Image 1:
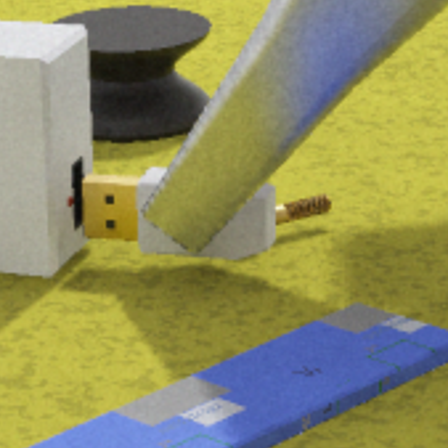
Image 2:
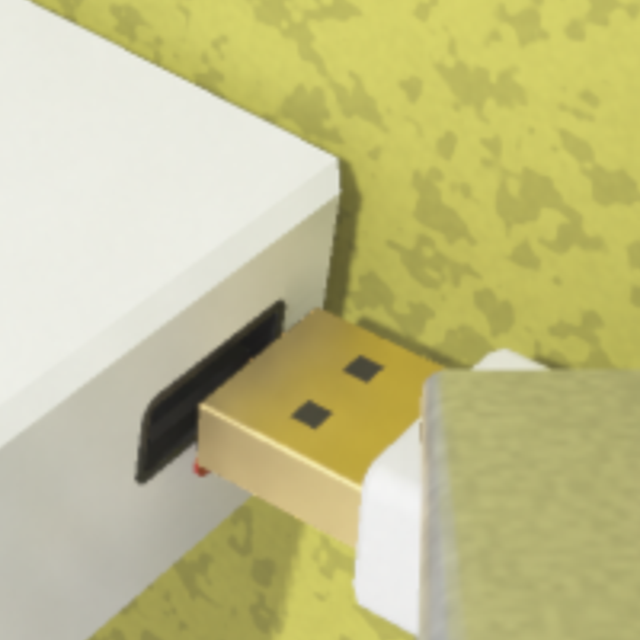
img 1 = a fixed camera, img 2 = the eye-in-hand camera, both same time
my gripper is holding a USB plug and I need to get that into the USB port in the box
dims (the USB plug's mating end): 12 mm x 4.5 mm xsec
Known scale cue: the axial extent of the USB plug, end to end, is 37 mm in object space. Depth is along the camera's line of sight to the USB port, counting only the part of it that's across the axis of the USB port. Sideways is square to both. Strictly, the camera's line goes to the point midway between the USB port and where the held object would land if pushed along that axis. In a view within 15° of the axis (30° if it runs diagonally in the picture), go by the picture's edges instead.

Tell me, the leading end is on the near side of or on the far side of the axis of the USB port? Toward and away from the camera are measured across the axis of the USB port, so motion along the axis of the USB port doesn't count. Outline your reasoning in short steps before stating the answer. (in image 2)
Image 2: leading end at (256, 382), USB port at (212, 389)
Image 1: leading end at (85, 205), USB port at (78, 193)
Let g be the gap along the axis, d the offset away from image 2's camera, and s the offset downward in image 2
s ≈ -1.7 mm
In image 2 it looks 2.0 mm out along the axis: 0.91 g + 0.41 d = 2.0
In image 1 it looks 2.3 mm across the axis (down is positive): 0.92 d - 0.4 s = 2.3
Solving: g = 1.4 mm, d = 1.8 mm
Answer: far side

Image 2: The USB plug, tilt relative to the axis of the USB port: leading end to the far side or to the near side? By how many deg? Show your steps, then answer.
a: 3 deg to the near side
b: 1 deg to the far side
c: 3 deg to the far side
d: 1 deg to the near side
If it were straight, the USB plug would be seen about 67° from end-on
It's seen about 64° from end-on
Its tail end leans 67 - 64 = 3° to the near side, so its leading end points to the far side
Answer: c
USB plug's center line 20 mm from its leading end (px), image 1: (183, 212)
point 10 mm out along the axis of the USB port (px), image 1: (126, 197)
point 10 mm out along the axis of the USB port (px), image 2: (351, 471)
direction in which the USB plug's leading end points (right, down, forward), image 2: [-0.81, -0.29, 0.52]
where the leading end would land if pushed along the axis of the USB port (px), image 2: (237, 371)
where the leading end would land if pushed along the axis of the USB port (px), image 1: (78, 205)
